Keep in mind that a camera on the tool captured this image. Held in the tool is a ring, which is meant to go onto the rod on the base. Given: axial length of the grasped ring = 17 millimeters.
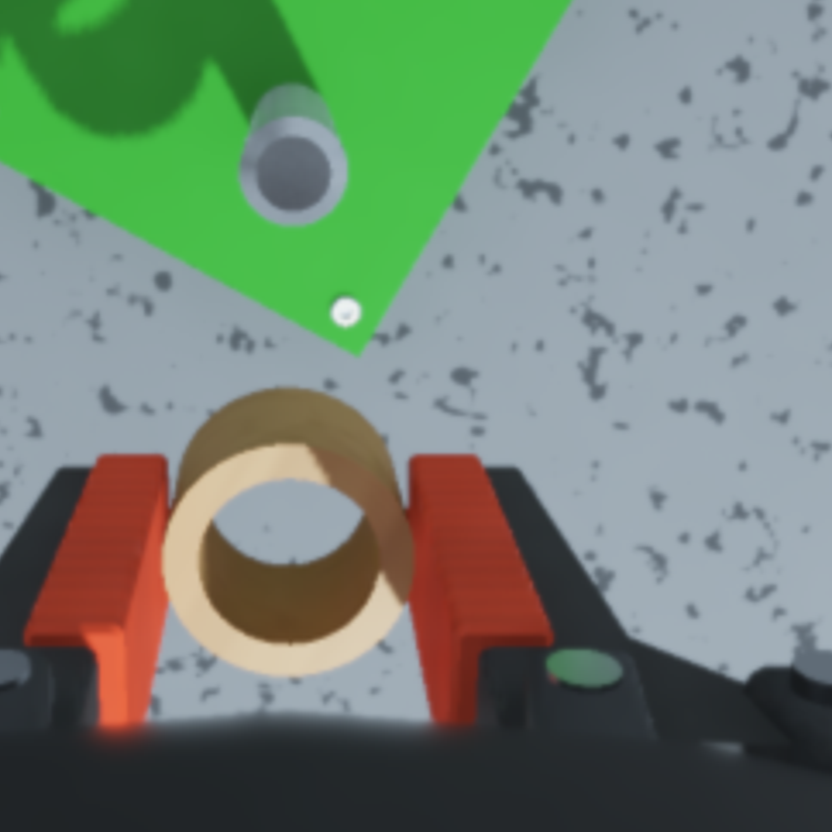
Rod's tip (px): (293, 174)
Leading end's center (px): (286, 491)
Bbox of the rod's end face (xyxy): [255, 136, 330, 211]
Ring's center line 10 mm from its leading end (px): (288, 531)
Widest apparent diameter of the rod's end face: 76 px
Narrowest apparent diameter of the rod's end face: 75 px
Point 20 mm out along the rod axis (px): (294, 203)
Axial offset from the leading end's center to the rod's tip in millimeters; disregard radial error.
Hard to tell when looking along the axis: about 0 to 12 mm. A side view would help.
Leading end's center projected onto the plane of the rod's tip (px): (286, 462)
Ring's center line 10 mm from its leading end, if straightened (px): (286, 529)
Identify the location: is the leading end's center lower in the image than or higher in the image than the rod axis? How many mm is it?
Lower, 31.2 mm
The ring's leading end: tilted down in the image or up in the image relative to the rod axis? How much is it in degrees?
Up, 1 degree
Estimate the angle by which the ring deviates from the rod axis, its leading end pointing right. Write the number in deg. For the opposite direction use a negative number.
-1
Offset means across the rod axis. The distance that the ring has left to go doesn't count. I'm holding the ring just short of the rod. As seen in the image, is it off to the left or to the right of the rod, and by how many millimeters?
To the left, 0.7 mm
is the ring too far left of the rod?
yes
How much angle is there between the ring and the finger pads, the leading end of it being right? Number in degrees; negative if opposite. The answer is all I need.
-1
